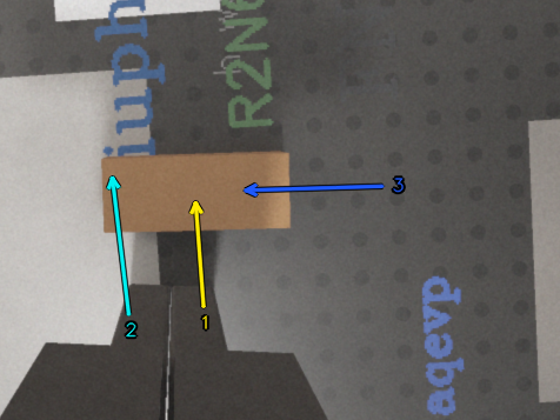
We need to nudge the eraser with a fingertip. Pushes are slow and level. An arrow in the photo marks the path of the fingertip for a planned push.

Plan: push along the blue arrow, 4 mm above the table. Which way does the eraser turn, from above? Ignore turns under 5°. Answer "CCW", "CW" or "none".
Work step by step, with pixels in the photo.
The push goes from (382, 186) to (246, 190).
In the photo, it goes mostly left.
The center of mass is at (194, 190).
The push's line passes through the center of mass.
Pushing left, through the center of mass, slides it with almost no turn.
Answer: none
